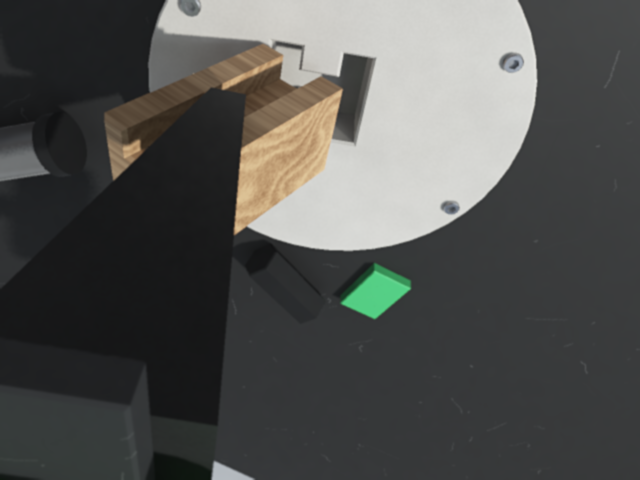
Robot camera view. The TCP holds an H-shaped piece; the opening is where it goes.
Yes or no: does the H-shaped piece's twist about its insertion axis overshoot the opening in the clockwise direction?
Yes
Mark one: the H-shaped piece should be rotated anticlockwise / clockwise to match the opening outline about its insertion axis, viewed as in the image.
anticlockwise
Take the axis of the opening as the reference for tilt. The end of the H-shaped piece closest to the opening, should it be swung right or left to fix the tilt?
It should be swung left.
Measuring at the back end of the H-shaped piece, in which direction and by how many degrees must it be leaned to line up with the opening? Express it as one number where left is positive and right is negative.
-33°
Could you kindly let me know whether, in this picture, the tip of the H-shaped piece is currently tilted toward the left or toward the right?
The tip is tilted toward the right.
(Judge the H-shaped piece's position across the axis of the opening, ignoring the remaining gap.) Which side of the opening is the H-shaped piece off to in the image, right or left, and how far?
Left, 5.9 mm
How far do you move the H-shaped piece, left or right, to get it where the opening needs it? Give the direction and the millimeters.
5.9 mm right
